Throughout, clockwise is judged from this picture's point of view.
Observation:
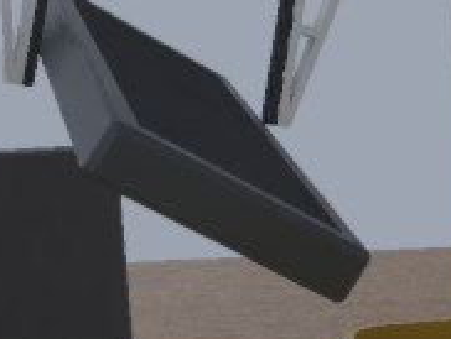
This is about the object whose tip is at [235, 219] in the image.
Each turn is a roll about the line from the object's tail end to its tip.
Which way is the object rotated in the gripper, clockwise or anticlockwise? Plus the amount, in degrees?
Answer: Clockwise, 18.7°
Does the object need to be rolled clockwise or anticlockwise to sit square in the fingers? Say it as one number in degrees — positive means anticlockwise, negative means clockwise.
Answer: 18.7
